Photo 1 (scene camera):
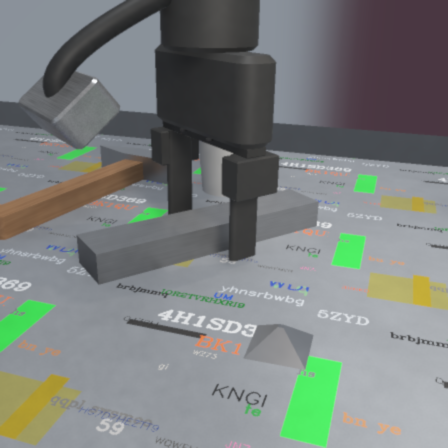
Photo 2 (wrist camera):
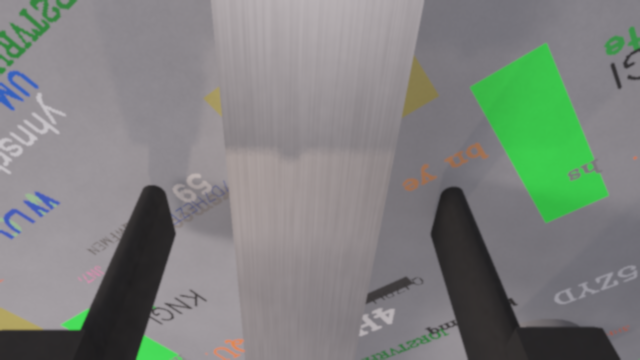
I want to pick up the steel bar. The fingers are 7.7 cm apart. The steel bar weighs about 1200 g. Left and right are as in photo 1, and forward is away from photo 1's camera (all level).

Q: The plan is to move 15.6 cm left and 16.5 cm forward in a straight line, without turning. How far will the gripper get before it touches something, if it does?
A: About 2.1 cm
